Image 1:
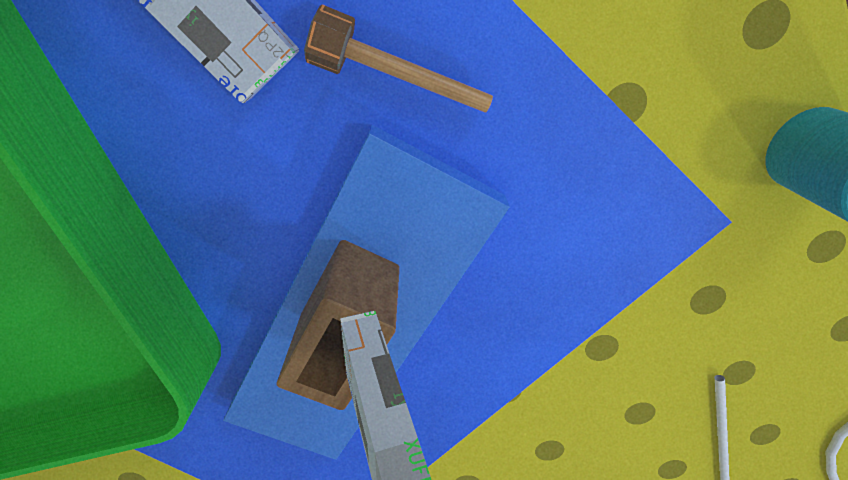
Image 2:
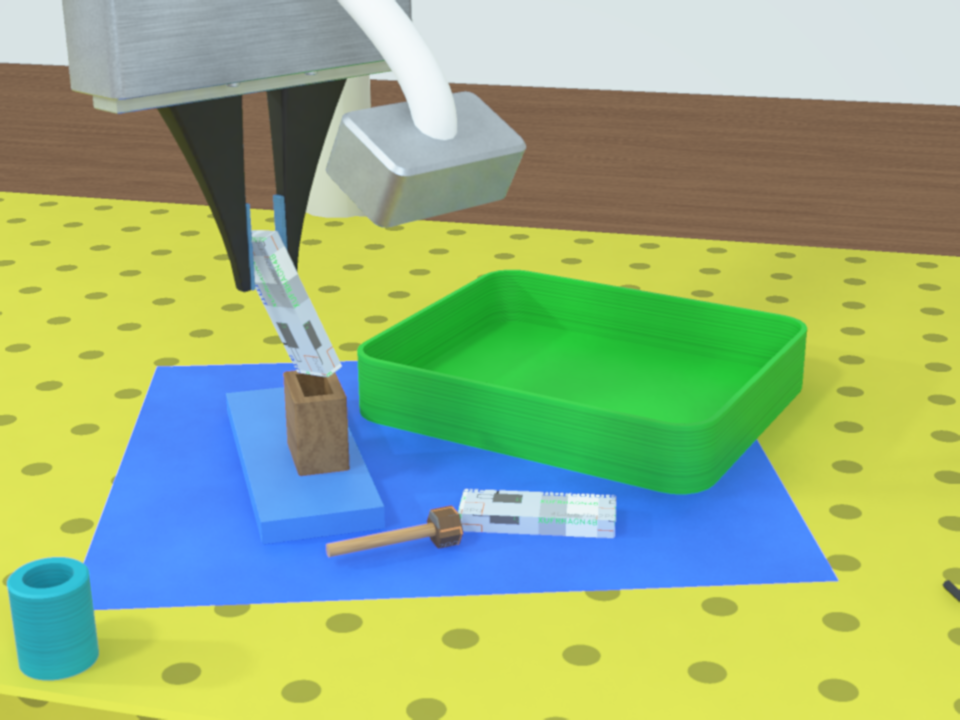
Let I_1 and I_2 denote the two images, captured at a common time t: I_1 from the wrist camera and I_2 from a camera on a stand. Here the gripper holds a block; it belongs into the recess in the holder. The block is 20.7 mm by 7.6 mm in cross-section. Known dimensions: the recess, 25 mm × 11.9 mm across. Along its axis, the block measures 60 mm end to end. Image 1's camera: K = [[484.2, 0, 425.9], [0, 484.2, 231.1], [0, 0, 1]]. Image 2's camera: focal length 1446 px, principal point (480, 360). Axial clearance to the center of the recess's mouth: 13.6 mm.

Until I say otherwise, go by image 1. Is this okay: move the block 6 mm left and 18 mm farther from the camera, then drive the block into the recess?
No. Tilt the block's tail end 20° left and 8° closer to the camera, pivoting on its tip. Roll it 29° clockwise, as seen from its tail end. Then make that move, and push it straight in.
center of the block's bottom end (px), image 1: (359, 343)
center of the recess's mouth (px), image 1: (333, 359)
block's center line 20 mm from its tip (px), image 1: (381, 420)
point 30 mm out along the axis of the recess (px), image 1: (312, 454)
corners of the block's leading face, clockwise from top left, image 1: (342, 317), (372, 311), (375, 366), (348, 372)
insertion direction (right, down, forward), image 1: [-0.02, -0.45, 0.89]
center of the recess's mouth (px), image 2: (314, 383)
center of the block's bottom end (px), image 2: (319, 370)
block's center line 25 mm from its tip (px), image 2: (293, 315)
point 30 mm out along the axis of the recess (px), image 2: (310, 314)
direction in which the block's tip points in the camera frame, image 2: [0.36, 0.84, 0.41]
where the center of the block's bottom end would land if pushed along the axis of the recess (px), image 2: (321, 402)
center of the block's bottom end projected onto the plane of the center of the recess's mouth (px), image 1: (365, 308)
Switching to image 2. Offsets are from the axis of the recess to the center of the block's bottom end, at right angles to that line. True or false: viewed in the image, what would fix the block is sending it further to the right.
False
